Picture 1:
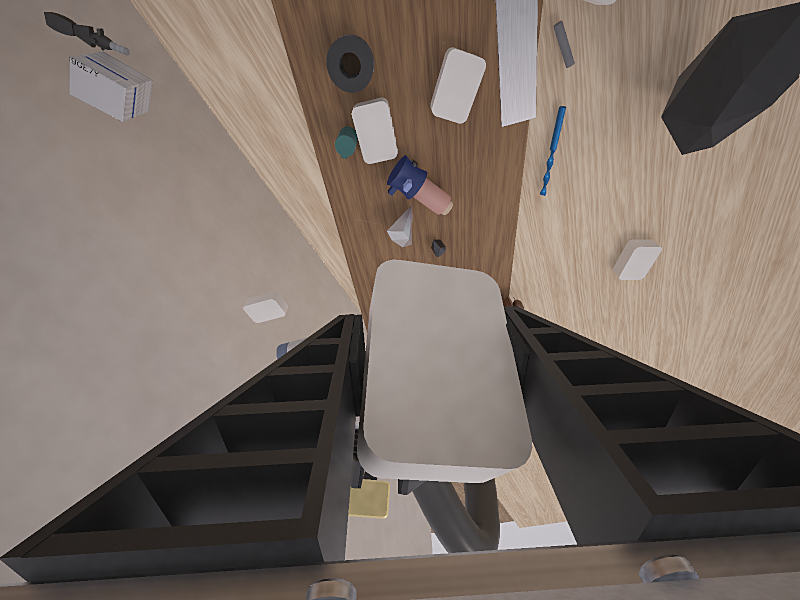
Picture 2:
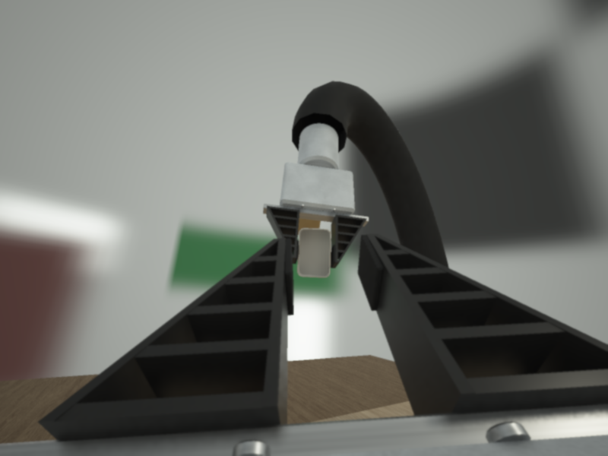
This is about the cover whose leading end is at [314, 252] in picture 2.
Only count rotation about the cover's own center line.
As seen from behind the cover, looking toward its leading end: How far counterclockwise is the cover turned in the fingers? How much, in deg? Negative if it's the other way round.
-4.2
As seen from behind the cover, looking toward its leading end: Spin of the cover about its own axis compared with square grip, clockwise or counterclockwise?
Clockwise
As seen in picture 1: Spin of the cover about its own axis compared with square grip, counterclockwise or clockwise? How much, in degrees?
4.2 degrees clockwise
